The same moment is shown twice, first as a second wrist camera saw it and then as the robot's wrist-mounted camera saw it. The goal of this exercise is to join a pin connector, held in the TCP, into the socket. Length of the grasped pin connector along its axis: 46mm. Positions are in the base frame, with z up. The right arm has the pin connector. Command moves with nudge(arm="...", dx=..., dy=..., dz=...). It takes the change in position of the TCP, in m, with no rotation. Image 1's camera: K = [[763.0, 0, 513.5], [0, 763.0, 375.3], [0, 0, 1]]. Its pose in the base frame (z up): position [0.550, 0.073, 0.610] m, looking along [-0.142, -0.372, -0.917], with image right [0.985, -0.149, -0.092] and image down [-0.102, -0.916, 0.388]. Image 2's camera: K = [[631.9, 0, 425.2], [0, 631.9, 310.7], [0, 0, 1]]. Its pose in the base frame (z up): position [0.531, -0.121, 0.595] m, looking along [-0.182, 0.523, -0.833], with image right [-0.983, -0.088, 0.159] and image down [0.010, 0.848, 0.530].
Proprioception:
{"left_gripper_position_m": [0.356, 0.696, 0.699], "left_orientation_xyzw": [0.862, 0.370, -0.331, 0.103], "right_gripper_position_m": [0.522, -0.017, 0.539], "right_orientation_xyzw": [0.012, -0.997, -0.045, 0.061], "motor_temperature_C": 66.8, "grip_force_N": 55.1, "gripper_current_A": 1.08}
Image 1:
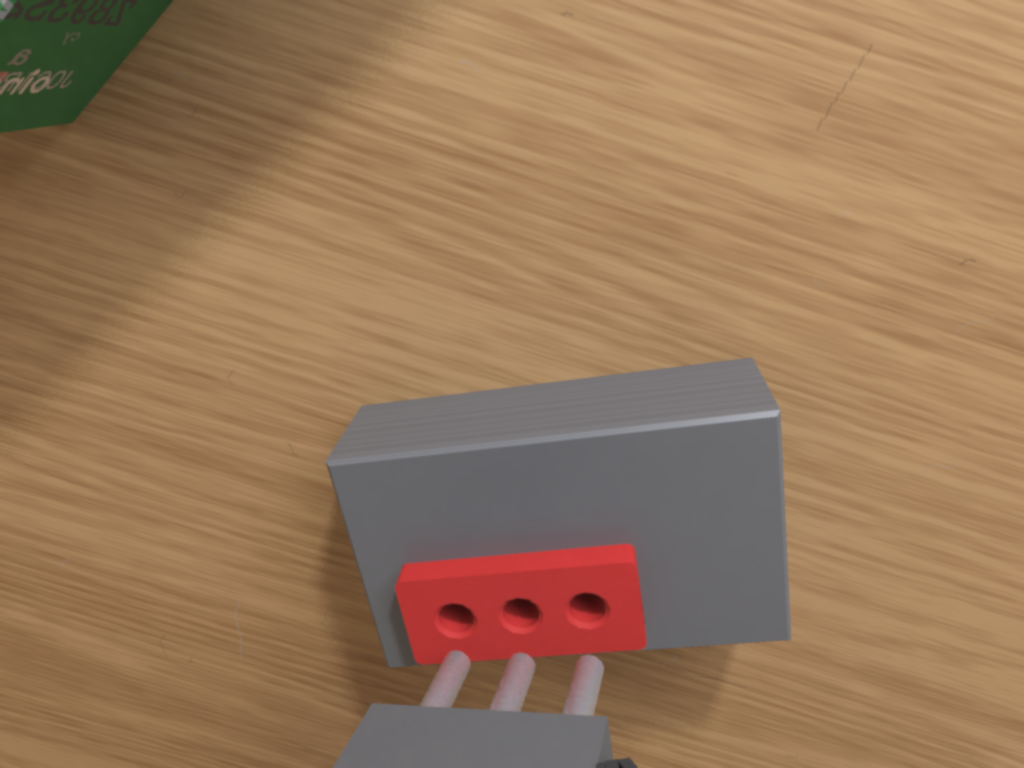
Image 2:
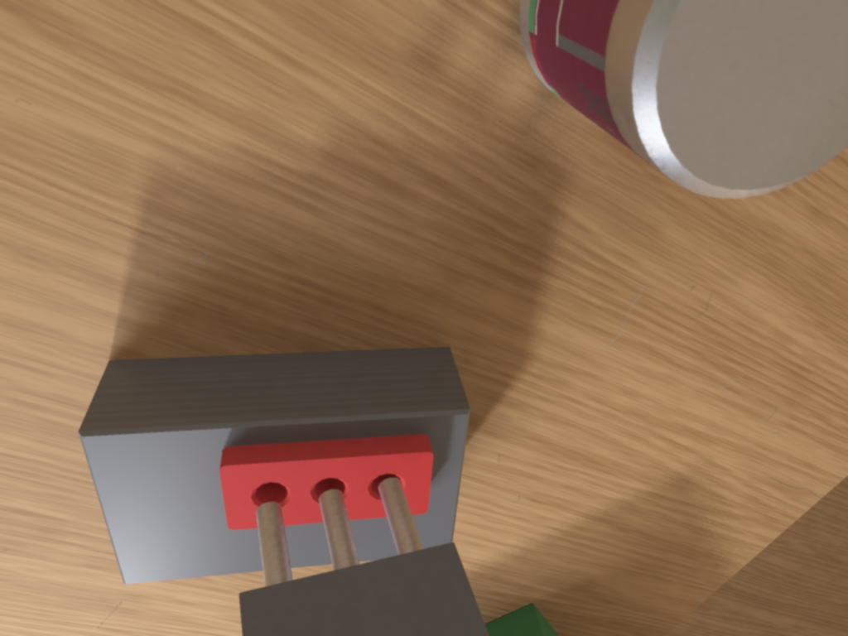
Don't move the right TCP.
nudge(arm="right", dx=0.000, dy=0.000, dz=0.000)
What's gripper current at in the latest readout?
1.08 A
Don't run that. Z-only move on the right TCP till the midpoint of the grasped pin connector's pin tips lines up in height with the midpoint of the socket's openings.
nudge(arm="right", dx=0.000, dy=0.000, dz=-0.006)
